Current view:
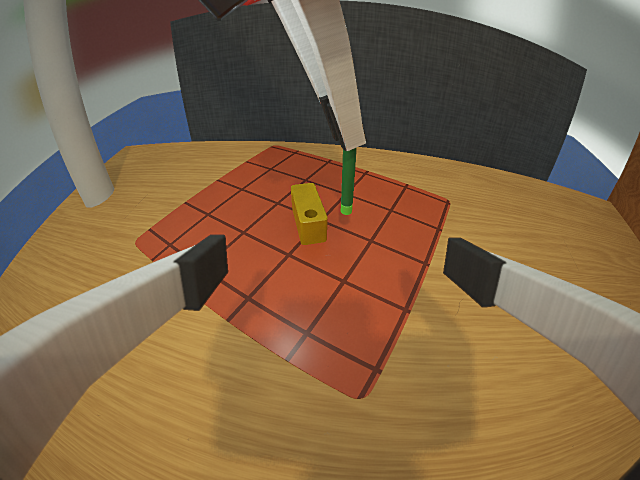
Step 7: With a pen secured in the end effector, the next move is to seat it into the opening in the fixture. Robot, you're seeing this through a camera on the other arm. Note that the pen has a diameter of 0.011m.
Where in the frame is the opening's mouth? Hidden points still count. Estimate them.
(310, 213)
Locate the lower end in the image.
(346, 211)
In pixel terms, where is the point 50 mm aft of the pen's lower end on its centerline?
(348, 167)
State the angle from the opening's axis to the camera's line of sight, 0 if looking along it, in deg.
51 deg
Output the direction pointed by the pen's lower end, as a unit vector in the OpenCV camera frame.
[0.03, 0.69, 0.73]
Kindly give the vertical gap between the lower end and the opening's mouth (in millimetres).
1.8 mm
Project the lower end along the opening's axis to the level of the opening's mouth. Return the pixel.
(346, 213)
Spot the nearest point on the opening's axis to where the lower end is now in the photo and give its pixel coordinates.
(310, 212)
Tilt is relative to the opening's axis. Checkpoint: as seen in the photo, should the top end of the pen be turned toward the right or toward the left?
right
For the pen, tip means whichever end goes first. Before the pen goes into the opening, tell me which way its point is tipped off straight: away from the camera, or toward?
Away
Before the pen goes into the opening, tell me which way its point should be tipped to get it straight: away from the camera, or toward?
Toward
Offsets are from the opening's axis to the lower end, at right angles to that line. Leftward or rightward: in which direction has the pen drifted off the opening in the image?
Rightward
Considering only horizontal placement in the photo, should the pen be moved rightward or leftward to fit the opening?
It should be moved leftward.
